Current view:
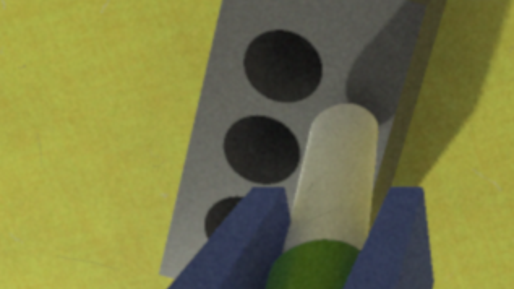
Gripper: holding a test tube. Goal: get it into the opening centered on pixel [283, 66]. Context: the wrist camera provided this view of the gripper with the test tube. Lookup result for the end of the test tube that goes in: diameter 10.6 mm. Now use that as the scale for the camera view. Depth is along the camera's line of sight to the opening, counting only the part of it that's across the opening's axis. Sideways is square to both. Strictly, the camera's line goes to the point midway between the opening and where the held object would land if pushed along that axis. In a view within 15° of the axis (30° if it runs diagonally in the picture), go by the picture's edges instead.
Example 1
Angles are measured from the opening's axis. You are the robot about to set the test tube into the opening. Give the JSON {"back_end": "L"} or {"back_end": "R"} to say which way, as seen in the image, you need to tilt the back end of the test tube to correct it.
{"back_end": "L"}
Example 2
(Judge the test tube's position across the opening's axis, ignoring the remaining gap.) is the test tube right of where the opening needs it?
yes
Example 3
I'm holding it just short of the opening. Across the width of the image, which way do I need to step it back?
To the left.
